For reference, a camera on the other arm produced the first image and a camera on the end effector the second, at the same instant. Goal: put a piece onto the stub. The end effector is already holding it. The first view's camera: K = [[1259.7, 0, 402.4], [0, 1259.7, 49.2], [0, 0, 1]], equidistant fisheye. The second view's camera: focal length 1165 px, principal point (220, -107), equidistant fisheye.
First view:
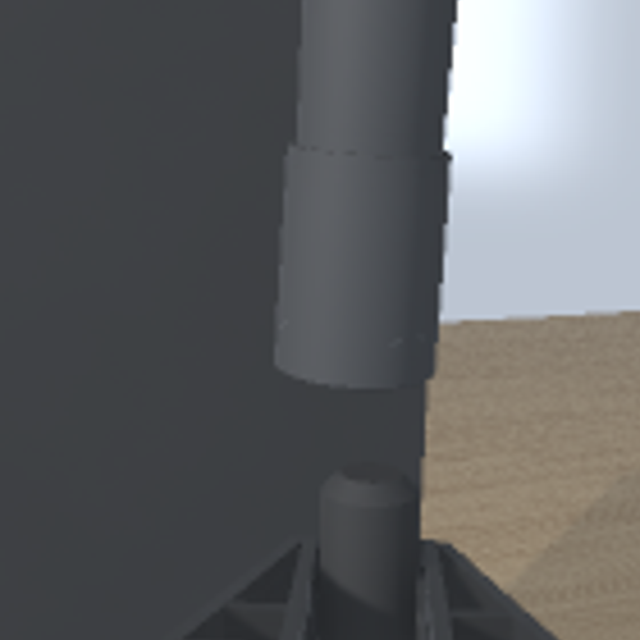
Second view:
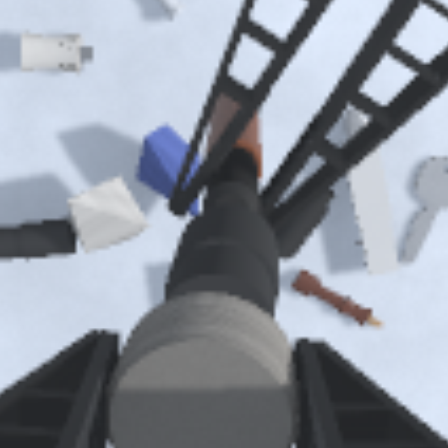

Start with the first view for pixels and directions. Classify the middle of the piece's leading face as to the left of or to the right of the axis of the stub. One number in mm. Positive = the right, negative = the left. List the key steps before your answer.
Leading end at (354, 368), stub at (371, 472)
Gap along the axis ≈ 10.6 mm
Pushed straight on, it lands at (352, 460)
Its miss has a component of 19.2 px to the left
Scale that way ≈ 9.21 px/mm
Offset = 19.2 / 9.21 = 2.1 mm
So: -2.1
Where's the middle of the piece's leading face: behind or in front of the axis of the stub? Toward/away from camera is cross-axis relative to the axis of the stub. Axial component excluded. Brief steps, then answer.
The first view: leading end at (354, 368), stub at (371, 472)
The second view: leading end at (228, 251), stub at (231, 211)
Let g be the gap along the axis, d the offset away from the first view's camera, and s the offset to the right in the first view
s ≈ -2.1 mm
In the first view it looks 11.4 mm out along the axis: 0.94 g + 0.34 d = 11.4
In the second view it looks 7.1 mm out along the axis: 0.26 g + 0.82 d - 0.51 s = 7.1
Solving: g = 10.7 mm, d = 4.0 mm
So: behind
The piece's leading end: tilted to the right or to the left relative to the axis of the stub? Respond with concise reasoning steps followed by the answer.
Leading end at (354, 368)
30 mm back along its center line: (373, 93)
If it were straight, that would be at (362, 92)
The difference has a component of 11.4 px to the right
At about 9.44 px/mm, that's 11.4 / 9.44 = 1.2 mm
Its rear end leans asin(1.2 / 30) = 2° that way, so its leading end points to the left
So: left
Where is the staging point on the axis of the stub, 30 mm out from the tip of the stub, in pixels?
(379, 197)
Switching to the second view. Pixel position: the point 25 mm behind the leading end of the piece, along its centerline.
(221, 293)
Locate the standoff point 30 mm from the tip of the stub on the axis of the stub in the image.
(229, 259)
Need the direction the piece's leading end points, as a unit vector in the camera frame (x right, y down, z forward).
[0.05, 0.04, 1.00]
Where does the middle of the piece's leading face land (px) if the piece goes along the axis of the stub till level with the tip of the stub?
(228, 235)
